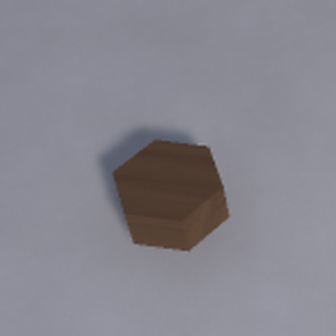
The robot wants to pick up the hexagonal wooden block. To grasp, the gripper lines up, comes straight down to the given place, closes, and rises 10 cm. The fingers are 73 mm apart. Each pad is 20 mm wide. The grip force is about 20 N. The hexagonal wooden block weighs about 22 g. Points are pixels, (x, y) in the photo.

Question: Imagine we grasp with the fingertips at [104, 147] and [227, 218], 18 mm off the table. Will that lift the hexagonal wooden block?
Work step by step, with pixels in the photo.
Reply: Way in: clear.
The fingers overlap it by 3 mm from their tips.
Width at the pads: 45 mm
Once gripped, the pads press on it head-on.
Weight: about 22 g
Center of mass: [171, 194], 0 mm horizontally from the middle of where it's gripped
The pads can hold that.
Answer: Yes.
